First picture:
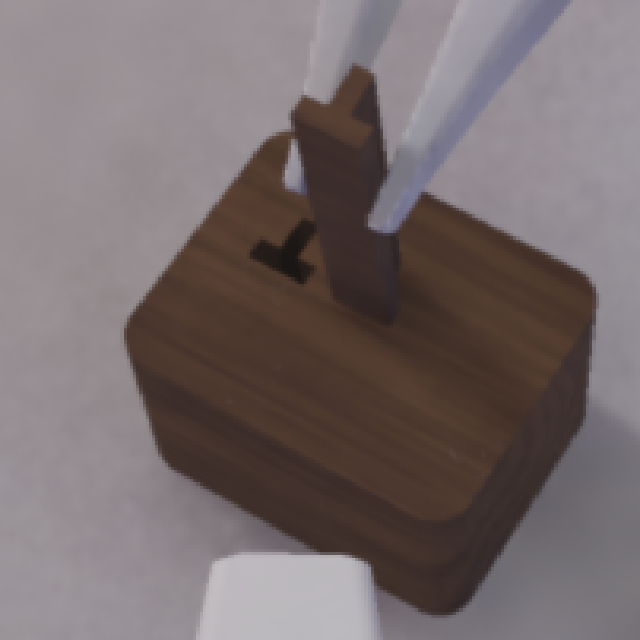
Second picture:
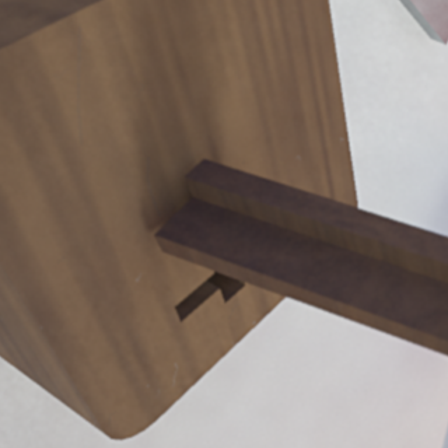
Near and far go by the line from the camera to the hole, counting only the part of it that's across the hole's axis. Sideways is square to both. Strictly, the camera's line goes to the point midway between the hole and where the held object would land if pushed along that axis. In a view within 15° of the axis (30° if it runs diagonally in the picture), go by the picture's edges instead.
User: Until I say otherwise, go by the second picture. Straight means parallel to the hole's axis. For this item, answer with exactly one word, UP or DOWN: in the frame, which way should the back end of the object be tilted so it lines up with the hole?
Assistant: DOWN

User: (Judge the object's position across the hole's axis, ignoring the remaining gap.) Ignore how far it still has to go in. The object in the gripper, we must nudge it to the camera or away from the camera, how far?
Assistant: Away from the camera, 14 mm.

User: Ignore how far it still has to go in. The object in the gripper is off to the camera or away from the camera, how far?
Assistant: To the camera, 14 mm.

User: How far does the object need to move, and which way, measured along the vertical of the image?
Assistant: 7 mm toward the bottom

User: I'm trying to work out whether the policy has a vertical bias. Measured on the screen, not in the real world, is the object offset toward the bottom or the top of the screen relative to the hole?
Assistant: Top
